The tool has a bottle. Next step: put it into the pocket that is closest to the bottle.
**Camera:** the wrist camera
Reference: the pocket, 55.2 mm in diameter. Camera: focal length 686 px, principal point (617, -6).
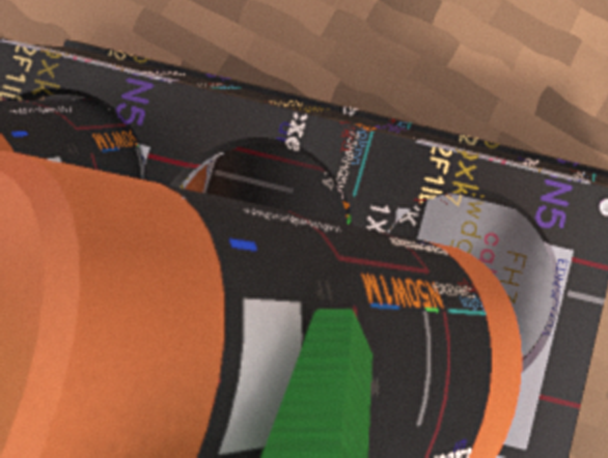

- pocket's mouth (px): (459, 290)
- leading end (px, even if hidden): (419, 370)
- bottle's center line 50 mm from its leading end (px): (236, 381)
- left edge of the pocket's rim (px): (364, 291)
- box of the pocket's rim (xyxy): [364, 194, 552, 390]
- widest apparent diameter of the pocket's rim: 199 px
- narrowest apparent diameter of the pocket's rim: 187 px
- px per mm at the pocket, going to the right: 3.4
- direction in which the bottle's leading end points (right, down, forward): [0.34, 0.42, 0.84]
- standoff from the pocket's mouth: 49.9 mm
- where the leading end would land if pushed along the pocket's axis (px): (465, 300)
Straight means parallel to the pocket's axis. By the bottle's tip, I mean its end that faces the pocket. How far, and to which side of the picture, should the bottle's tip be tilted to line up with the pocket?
21° to the left
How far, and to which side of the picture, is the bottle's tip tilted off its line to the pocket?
21° to the right
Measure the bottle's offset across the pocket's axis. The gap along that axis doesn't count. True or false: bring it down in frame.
False
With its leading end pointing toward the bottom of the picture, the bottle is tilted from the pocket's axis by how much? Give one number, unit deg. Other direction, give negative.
18
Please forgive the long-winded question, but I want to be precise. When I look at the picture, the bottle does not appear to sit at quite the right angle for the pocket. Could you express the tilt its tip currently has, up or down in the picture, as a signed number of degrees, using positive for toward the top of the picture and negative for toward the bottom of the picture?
-18°
